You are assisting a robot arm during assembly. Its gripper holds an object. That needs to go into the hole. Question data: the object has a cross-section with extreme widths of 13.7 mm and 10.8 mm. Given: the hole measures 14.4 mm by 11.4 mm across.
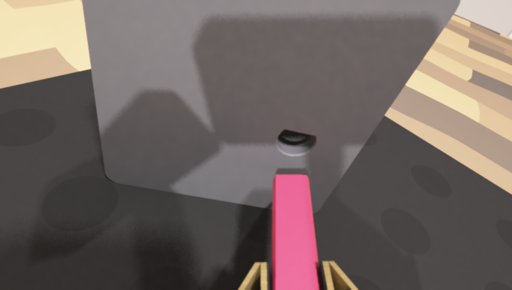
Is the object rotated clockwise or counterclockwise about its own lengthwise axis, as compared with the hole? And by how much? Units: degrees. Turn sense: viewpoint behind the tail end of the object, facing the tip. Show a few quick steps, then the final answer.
Across its tip, its midline runs from (272, 181) to (308, 181)
Matched to the hole, that would run from (273, 177) to (307, 185)
So it's rolled about 17° counterclockwise
So: 17° counterclockwise
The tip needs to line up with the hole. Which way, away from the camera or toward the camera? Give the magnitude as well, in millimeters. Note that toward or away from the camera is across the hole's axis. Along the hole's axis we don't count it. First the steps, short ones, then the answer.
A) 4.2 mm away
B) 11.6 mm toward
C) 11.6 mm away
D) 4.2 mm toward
Tip at (290, 181), hole at (295, 141)
Gap along the axis ≈ 9.5 mm
Pushed straight in, it lands at (289, 163)
Its miss has a component of 21.1 px away from the camera
Scale that way ≈ 1.82 px/mm
Offset = 21.1 / 1.82 = 11.6 mm
So: B
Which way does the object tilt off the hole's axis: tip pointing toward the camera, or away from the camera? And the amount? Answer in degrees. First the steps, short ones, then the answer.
Tip at (290, 181)
30 mm back along its center line: (294, 253)
If it were straight, that would be at (297, 256)
The difference has a component of 3.0 px toward the camera
At about 1.59 px/mm, that's 3.0 / 1.59 = 1.9 mm
Its tail end leans asin(1.9 / 30) = 4° that way, so its tip points away from the camera
So: 4° away
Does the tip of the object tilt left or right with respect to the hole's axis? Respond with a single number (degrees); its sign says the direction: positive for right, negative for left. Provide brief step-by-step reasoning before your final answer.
Tip at (290, 181)
30 mm back along its center line: (294, 253)
If it were straight, that would be at (297, 256)
The difference has a component of 2.6 px left
At about 3.27 px/mm, that's 2.6 / 3.27 = 0.8 mm
Its tail end leans asin(0.8 / 30) = 2° that way, so its tip points right
So: +2
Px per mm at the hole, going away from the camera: 1.9
